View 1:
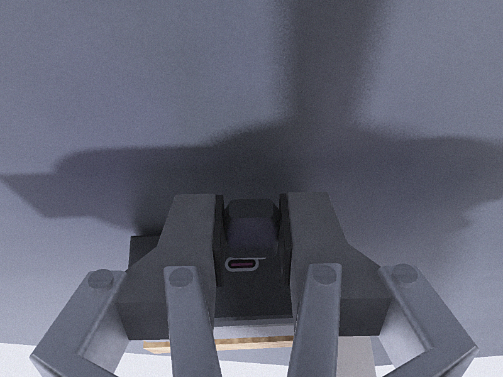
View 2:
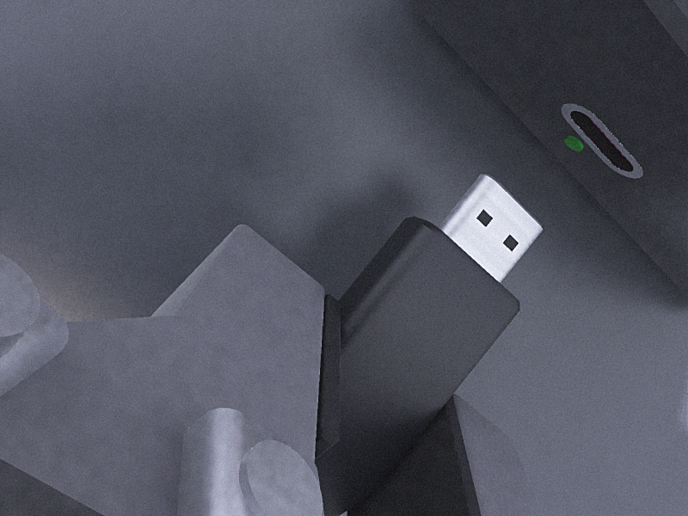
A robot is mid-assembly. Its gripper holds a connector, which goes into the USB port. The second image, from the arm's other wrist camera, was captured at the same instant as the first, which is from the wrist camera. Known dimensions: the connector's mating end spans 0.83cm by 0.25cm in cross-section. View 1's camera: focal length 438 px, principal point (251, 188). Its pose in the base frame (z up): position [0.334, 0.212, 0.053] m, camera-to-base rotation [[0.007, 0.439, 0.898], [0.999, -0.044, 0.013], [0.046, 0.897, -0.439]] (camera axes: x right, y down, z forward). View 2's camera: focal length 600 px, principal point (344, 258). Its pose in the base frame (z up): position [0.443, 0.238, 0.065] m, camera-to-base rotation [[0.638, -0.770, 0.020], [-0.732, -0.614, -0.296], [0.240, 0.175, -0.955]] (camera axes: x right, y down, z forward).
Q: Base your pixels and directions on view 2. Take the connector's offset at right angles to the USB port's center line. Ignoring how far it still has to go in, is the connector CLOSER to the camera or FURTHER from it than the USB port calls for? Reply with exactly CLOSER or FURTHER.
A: CLOSER
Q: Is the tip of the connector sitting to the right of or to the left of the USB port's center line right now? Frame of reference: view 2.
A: left
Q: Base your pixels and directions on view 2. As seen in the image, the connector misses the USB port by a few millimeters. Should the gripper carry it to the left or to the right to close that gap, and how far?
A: To the right, 2.9 mm
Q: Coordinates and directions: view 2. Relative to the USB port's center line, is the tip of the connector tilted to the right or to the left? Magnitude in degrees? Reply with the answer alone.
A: 1° left
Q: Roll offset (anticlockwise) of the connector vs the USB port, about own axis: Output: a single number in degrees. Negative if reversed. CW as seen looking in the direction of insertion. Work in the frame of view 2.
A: -2
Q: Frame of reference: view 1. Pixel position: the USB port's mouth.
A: (241, 263)
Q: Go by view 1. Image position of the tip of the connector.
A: (253, 255)
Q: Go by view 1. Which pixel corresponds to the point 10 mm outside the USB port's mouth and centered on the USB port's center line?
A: (240, 253)
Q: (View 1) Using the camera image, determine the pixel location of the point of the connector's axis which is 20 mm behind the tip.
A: (252, 231)
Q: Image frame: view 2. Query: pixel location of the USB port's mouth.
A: (602, 141)
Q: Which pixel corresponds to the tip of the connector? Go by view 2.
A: (513, 200)
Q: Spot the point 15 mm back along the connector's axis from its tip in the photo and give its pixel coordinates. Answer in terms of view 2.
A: (412, 327)
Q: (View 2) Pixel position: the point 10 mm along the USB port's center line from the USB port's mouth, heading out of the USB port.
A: (536, 221)
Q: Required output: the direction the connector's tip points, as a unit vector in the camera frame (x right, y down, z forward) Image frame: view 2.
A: [0.63, -0.78, 0.02]
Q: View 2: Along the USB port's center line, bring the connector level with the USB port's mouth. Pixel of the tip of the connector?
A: (583, 115)
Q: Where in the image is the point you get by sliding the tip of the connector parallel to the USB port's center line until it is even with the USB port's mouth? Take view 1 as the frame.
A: (253, 265)
